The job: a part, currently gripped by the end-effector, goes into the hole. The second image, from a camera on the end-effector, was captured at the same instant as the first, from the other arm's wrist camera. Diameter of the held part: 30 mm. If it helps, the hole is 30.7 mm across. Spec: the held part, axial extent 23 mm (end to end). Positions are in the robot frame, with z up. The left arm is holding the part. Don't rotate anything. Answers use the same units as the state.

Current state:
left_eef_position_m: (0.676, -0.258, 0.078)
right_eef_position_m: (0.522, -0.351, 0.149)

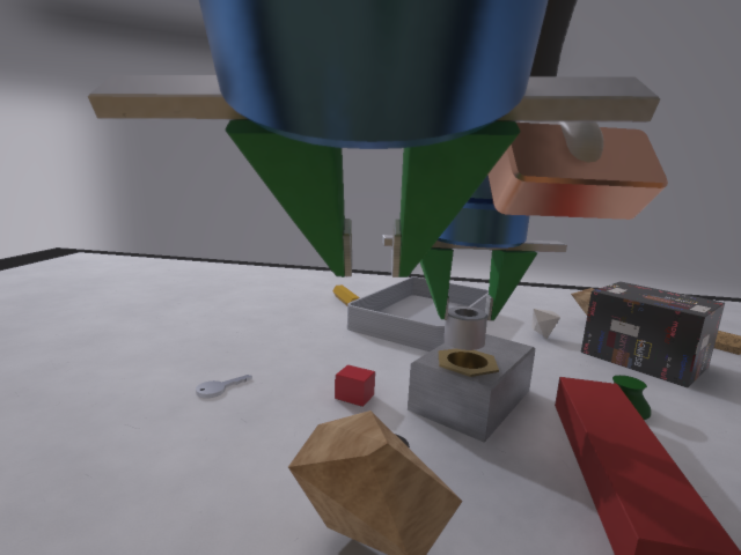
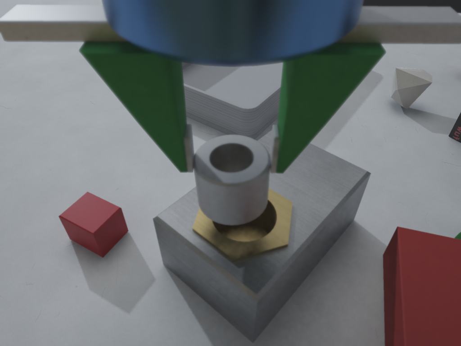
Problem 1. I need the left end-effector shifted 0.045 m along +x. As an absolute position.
(0.721, -0.258, 0.078)
